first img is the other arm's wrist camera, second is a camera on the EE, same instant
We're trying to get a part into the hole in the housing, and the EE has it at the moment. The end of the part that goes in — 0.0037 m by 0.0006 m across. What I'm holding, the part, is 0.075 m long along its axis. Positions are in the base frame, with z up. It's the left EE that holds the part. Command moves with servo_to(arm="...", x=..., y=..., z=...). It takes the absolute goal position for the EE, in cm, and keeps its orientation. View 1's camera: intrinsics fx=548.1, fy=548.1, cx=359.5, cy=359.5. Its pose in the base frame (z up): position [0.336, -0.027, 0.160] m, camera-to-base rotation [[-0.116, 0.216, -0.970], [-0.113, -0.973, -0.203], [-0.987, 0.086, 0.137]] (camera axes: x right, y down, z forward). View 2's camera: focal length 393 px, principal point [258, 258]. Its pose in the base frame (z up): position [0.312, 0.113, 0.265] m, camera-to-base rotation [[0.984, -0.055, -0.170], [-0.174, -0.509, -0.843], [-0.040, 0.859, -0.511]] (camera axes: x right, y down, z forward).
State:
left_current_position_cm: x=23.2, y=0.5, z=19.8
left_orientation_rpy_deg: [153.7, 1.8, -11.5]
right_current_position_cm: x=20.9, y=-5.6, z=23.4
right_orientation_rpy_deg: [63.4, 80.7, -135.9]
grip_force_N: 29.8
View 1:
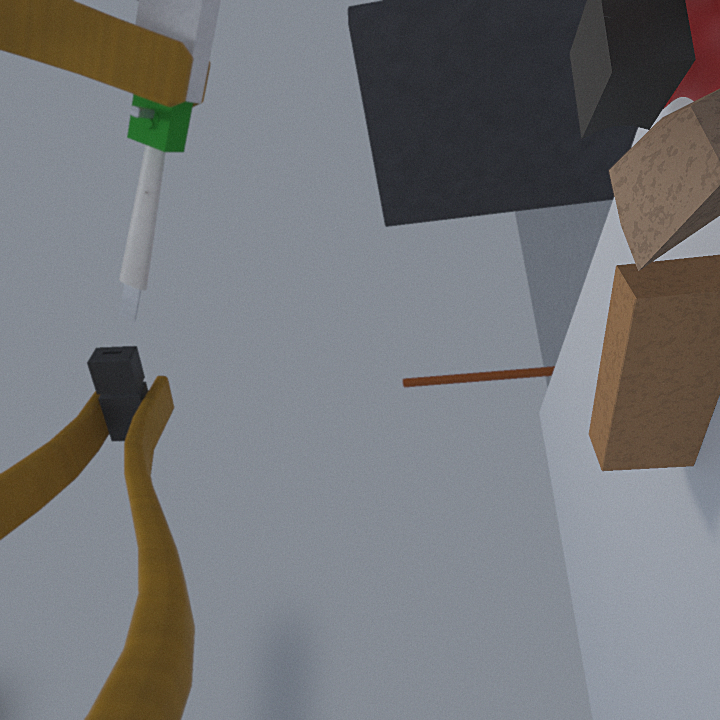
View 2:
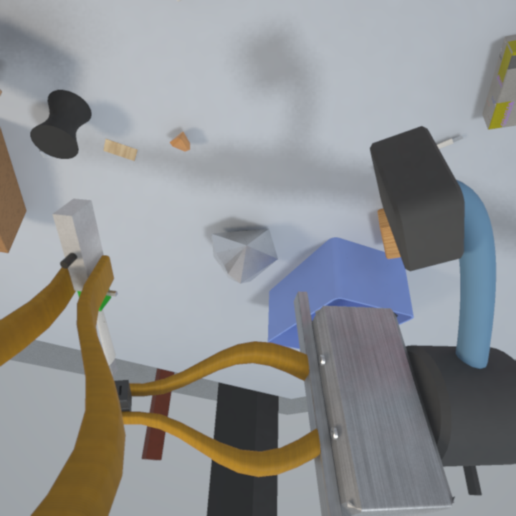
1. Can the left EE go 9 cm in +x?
servo_to(arm="left", x=32.2, y=0.5, z=19.8)
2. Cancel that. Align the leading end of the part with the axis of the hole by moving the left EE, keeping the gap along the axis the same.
servo_to(arm="left", x=23.5, y=0.5, z=20.2)
